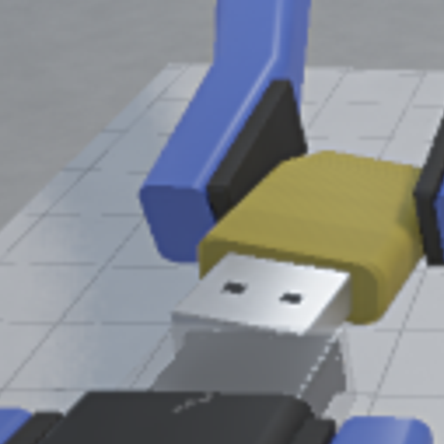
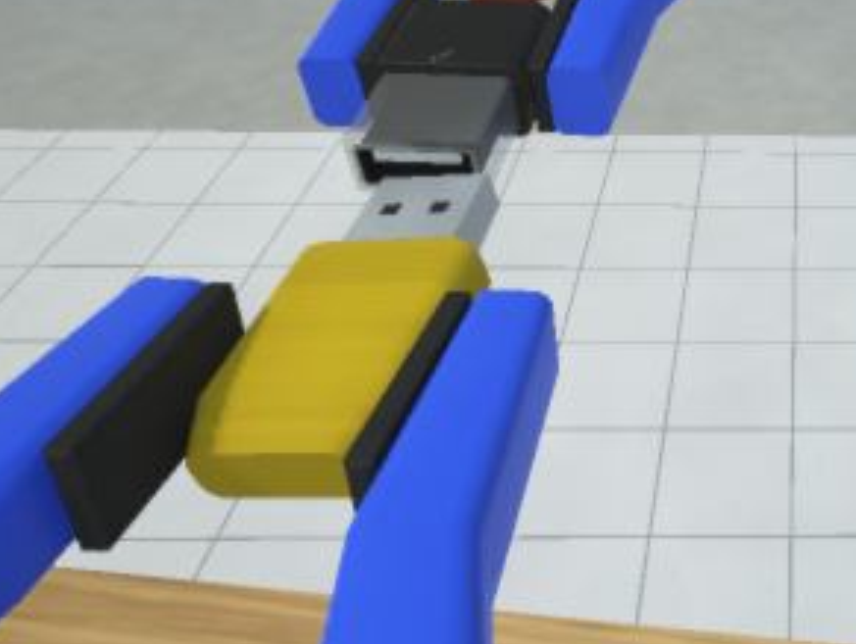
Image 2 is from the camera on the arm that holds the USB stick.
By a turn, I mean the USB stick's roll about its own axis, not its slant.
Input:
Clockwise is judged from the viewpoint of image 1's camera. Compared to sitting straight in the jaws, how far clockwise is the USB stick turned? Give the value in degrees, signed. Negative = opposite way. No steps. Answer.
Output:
8

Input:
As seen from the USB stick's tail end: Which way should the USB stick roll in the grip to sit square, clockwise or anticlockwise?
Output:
Clockwise

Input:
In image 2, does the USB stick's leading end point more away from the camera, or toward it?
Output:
Away

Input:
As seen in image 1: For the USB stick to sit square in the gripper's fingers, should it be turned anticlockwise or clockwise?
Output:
Anticlockwise
